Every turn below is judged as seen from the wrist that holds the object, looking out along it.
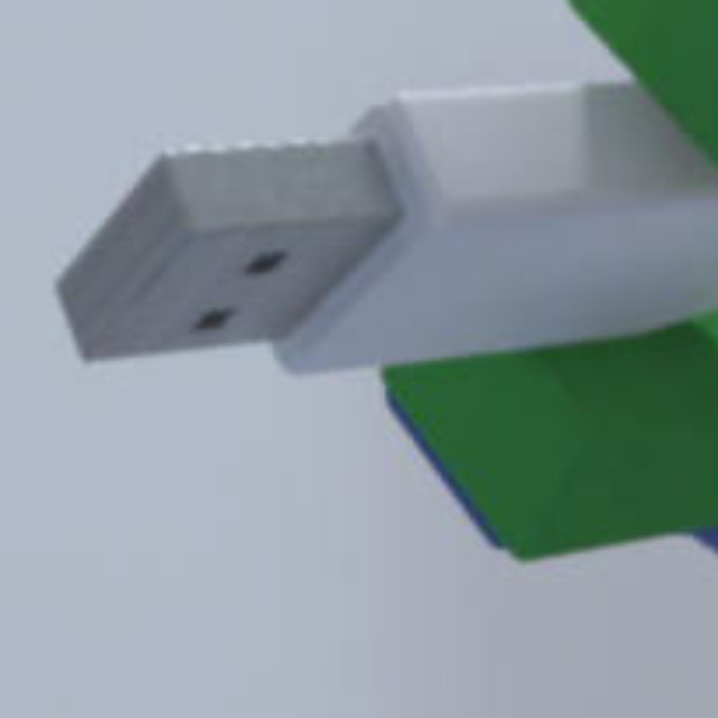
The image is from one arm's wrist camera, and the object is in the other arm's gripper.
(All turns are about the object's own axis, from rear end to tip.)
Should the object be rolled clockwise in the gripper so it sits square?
Yes

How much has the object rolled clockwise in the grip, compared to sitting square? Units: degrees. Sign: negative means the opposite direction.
-18
